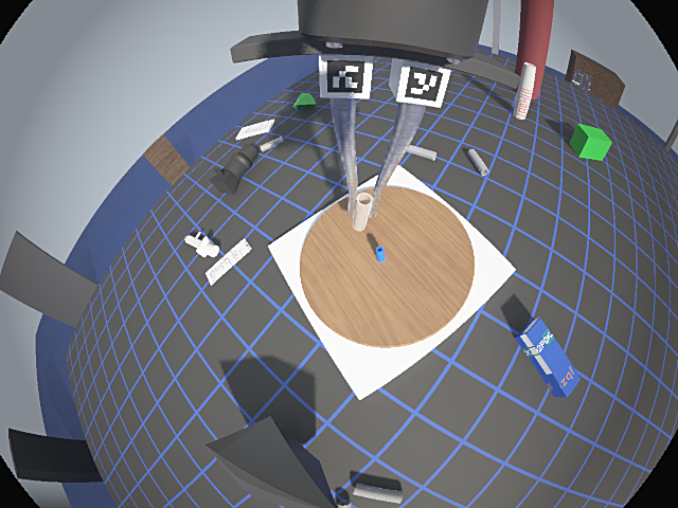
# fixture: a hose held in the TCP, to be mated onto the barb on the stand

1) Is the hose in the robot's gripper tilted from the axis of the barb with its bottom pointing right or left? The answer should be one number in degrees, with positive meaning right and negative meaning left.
-13

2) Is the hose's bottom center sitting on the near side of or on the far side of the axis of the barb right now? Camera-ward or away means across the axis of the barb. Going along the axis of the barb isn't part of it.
far side

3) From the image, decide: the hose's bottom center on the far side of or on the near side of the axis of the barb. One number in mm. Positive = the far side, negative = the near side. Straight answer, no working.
13.5

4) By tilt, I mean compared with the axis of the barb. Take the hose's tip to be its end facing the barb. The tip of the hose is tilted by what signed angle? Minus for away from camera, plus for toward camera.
-10°

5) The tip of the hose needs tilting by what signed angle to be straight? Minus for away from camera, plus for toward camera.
+10°
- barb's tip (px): (379, 249)
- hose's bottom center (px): (358, 225)
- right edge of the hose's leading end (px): (365, 224)
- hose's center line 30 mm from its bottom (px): (364, 200)
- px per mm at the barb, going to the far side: 1.3
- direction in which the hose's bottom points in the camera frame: [0.00, 0.36, 0.93]
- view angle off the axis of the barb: 29 deg
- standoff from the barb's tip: 13.1 mm
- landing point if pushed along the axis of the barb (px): (361, 235)
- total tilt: 16 deg
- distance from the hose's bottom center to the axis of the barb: 17.1 mm
